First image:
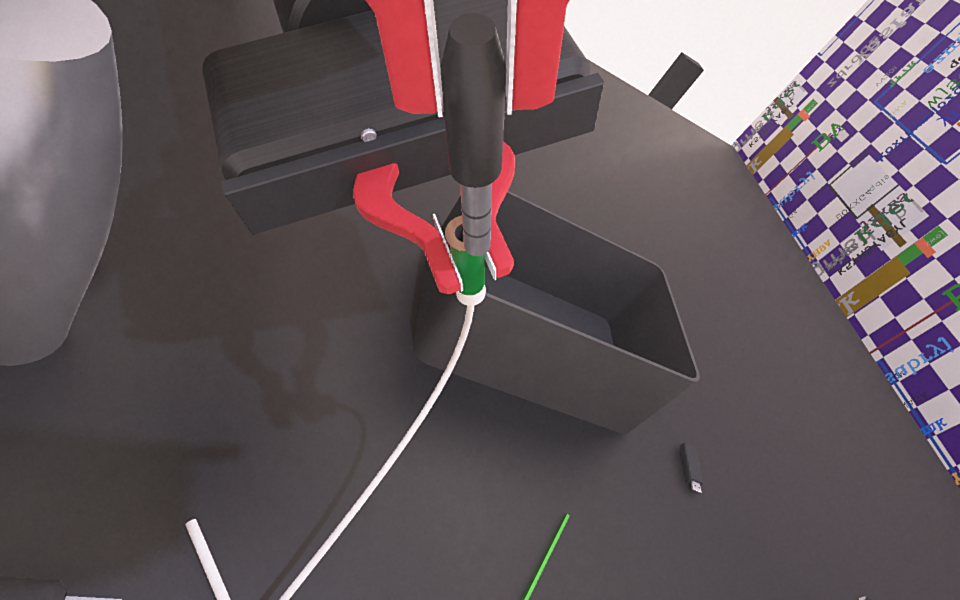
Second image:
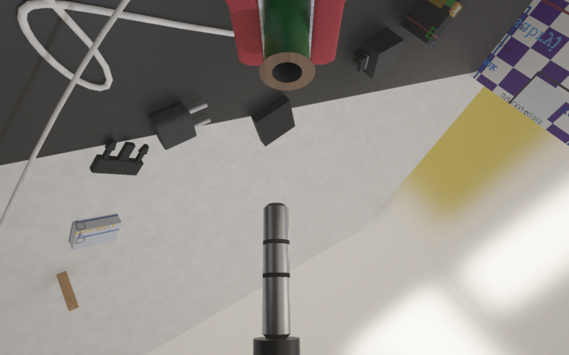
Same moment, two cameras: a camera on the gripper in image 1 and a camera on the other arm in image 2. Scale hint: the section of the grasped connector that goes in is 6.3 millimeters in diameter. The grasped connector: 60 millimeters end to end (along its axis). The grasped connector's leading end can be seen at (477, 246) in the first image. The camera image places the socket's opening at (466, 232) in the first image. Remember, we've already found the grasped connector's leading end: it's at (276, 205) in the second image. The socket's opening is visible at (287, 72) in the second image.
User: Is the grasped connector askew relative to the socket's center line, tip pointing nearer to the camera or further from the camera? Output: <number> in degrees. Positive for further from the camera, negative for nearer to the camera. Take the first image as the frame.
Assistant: +1
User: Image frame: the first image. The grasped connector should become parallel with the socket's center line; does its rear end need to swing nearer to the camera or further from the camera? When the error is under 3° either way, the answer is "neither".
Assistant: neither
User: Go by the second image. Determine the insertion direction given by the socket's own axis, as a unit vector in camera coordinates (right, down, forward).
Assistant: [-0.01, -0.92, 0.39]
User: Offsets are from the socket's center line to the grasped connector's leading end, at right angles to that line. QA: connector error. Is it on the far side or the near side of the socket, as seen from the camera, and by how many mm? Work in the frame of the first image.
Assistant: Near side, 20.0 mm
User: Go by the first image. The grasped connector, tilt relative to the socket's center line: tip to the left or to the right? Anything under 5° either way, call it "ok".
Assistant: ok
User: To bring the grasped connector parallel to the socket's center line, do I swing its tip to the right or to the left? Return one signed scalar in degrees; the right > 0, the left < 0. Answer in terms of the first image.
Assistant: +1
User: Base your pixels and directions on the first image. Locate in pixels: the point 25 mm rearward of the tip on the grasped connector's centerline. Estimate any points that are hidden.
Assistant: (475, 182)
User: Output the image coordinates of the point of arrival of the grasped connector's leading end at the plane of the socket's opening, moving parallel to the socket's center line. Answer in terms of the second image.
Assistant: (276, 121)
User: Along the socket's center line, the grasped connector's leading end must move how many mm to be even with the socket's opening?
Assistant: 24.4 mm
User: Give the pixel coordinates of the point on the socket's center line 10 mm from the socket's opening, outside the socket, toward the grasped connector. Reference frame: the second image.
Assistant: (287, 110)
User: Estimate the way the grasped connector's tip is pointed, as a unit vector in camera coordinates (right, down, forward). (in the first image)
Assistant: [0.01, 0.42, 0.91]
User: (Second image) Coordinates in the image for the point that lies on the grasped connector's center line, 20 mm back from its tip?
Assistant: (276, 289)
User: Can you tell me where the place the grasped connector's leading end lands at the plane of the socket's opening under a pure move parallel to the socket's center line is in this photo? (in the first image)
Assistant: (479, 292)
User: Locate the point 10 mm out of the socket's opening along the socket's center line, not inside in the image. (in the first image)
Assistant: (464, 213)
